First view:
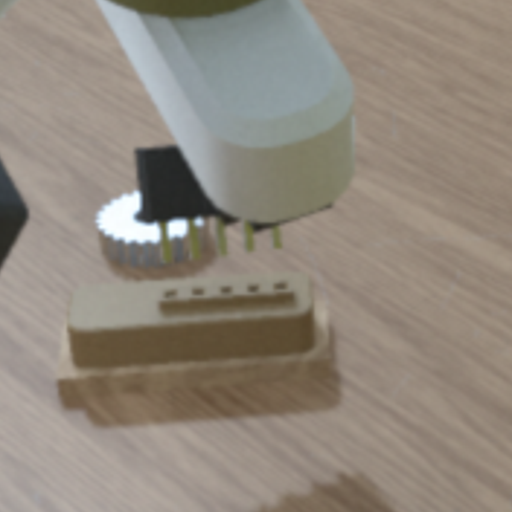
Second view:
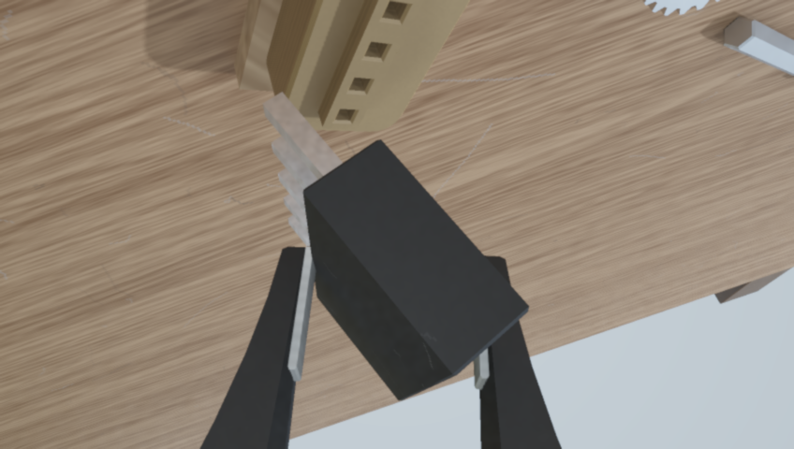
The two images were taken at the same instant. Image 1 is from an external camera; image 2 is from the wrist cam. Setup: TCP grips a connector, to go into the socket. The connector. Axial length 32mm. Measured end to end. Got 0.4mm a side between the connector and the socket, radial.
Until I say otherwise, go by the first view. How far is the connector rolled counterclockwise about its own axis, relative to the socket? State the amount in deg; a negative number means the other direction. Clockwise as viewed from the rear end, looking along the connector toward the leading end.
22
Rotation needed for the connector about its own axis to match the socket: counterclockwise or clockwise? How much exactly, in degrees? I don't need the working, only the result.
clockwise, 22 deg
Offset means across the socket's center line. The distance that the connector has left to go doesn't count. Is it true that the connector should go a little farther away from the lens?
Yes
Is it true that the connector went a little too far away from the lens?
No
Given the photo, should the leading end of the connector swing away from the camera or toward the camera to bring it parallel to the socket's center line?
away
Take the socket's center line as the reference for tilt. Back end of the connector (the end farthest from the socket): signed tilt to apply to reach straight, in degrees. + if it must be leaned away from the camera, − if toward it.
-25°
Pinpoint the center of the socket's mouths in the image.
(226, 289)
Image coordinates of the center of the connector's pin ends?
(222, 255)
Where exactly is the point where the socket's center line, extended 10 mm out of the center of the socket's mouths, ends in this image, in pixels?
(223, 260)
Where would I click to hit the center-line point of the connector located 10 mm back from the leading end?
(218, 220)
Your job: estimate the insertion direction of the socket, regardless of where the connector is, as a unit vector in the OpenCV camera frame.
[-0.02, 0.86, 0.51]
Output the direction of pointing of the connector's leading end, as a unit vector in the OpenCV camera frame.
[0.07, 0.99, 0.12]
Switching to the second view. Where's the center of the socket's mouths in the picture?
(376, 52)
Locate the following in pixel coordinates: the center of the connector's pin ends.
(286, 172)
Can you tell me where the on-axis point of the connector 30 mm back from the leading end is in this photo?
(435, 354)
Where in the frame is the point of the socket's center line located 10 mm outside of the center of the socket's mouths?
(394, 98)
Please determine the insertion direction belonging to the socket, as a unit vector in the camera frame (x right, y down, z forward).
[-0.29, -0.86, 0.43]
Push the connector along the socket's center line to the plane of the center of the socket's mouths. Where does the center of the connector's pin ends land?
(254, 44)
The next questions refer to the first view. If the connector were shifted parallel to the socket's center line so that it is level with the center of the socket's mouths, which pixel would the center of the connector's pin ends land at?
(229, 325)
